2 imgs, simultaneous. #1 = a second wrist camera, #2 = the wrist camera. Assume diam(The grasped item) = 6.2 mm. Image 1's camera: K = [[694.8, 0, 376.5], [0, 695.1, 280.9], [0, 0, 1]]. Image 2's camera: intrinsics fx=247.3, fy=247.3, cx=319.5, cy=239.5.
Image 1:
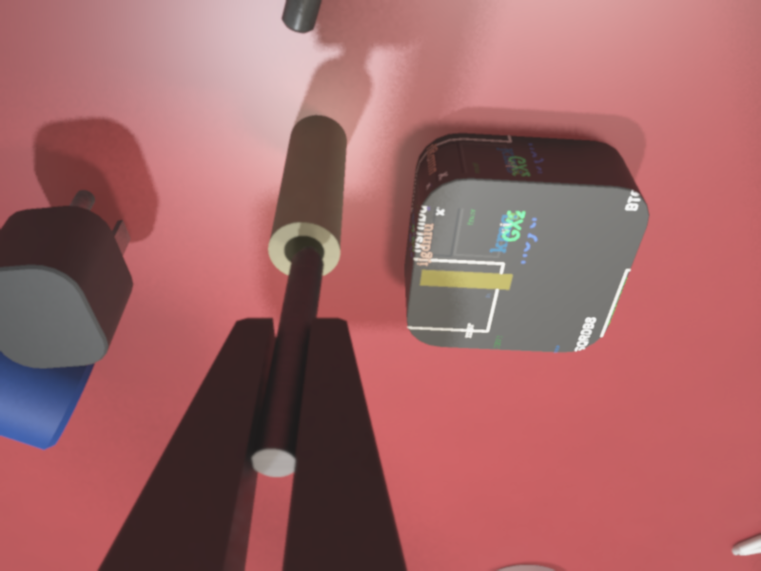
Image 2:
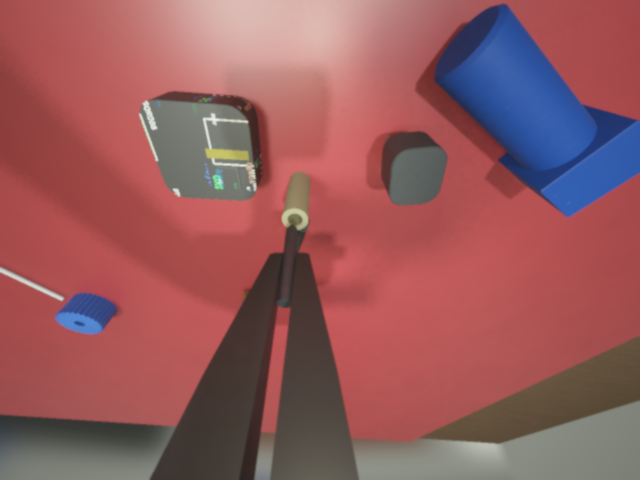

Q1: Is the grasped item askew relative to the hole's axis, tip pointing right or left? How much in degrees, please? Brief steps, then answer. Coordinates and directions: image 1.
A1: Tip at (309, 251)
30 mm back along its center line: (290, 367)
If it were straight, that would be at (295, 369)
The difference has a component of 5.5 px left
At about 6.42 px/mm, that's 5.5 / 6.42 = 0.9 mm
Its rear end leans asin(0.9 / 30) = 2° that way, so its tip points right
Final answer: 2° right

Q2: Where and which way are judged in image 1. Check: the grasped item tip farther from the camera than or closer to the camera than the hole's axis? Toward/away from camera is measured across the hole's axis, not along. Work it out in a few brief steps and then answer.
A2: Image 1: tip at (309, 251), hole at (304, 251)
Image 2: tip at (292, 226), hole at (295, 219)
Let g be the gap along the axis, d the offset away from image 1's camera, and s the offset to the right in image 1
s ≈ 1.0 mm
In image 1 it looks -0.1 mm out along the axis: 0.62 g + 0.78 d = -0.1
In image 2 it looks 3.7 mm out along the axis: 0.59 g - 0.81 d + 0.01 s = 3.7
Solving: g = 2.9 mm, d = -2.4 mm
Final answer: closer

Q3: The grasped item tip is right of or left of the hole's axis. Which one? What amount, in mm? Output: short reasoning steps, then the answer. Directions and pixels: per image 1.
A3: Tip at (309, 251), hole at (304, 251)
Gap along the axis ≈ 2.9 mm
Pushed straight in, it lands at (310, 242)
Its miss has a component of 5.2 px right
Scale that way ≈ 5.18 px/mm
Offset = 5.2 / 5.18 = 1.0 mm
Final answer: 1.0 mm right

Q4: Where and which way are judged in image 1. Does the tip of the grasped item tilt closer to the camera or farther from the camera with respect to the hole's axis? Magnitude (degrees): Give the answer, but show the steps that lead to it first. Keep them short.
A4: If it were straight, the grasped item would be seen about 38° from end-on
It's seen about 38° from end-on
Its rear end leans 38 - 38 = 0°
Final answer: 0°
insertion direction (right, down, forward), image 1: [0.00, -0.65, 0.76]
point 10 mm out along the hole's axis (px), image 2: (293, 231)
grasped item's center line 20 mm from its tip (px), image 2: (289, 252)
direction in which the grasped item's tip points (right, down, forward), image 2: [-0.03, -0.66, 0.75]
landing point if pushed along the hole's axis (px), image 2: (292, 223)

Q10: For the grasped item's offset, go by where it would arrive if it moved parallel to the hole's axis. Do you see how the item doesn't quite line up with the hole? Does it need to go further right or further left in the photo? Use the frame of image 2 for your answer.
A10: It needs to go further right.

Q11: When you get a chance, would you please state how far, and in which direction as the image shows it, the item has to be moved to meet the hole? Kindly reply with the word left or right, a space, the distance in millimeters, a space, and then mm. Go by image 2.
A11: right 1.0 mm
